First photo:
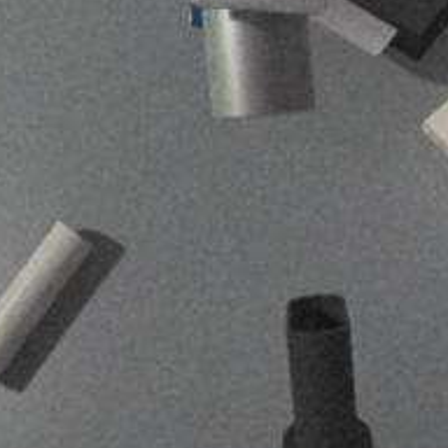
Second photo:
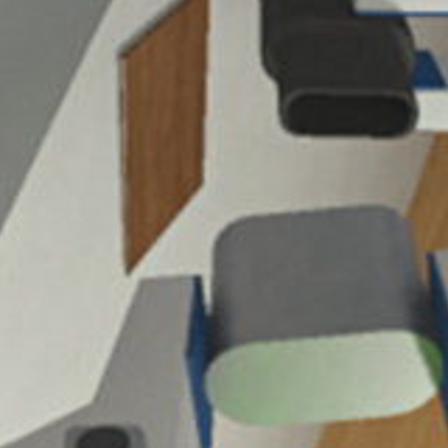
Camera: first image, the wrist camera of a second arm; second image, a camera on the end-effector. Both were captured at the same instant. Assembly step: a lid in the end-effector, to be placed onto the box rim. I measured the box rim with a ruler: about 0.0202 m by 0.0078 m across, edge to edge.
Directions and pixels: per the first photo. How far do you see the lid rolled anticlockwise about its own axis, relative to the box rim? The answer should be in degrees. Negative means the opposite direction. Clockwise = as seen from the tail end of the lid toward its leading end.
8
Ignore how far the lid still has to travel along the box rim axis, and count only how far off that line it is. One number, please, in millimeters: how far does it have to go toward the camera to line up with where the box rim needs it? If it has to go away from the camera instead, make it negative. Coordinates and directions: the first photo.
+6.3 mm
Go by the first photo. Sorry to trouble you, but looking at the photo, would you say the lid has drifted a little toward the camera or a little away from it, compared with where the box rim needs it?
away
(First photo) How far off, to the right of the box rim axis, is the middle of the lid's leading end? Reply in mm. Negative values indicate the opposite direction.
-4.7
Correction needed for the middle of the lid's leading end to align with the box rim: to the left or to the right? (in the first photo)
Right
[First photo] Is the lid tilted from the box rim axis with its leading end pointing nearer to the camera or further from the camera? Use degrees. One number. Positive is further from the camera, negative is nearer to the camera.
0
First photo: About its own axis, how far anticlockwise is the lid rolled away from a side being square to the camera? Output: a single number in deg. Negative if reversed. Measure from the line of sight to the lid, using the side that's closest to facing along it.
6
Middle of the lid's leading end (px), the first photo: (261, 114)
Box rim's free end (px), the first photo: (316, 312)
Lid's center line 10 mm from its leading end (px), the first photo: (254, 38)
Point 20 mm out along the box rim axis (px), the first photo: (303, 155)
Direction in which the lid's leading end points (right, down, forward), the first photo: [0.09, 0.97, 0.22]
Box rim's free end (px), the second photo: (349, 115)
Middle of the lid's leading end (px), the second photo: (313, 249)
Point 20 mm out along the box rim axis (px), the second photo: (363, 193)
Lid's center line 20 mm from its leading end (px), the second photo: (322, 359)
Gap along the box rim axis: 25.4 mm
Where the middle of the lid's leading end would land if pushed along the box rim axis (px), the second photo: (303, 143)
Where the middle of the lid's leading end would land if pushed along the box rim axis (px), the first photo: (279, 304)
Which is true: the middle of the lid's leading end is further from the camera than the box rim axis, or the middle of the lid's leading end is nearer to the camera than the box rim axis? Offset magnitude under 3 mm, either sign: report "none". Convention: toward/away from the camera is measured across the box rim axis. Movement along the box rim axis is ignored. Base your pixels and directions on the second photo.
Further
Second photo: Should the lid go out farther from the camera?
No
